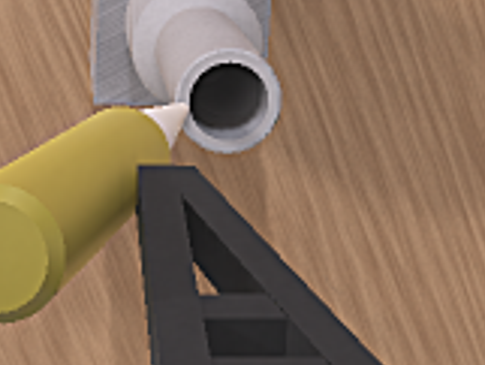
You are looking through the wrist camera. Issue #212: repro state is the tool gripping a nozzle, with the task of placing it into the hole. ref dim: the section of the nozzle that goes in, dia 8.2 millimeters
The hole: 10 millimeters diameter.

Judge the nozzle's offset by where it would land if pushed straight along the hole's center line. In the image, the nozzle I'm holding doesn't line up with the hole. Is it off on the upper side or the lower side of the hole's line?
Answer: lower
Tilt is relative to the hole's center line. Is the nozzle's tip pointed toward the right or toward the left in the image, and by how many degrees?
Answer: Toward the right, 13°
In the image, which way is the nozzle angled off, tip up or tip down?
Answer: Tip down
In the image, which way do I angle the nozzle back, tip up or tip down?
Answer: Tip up
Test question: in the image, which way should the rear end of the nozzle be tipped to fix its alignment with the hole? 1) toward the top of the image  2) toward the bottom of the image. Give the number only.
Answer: 2
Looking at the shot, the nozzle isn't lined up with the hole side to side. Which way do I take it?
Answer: Right
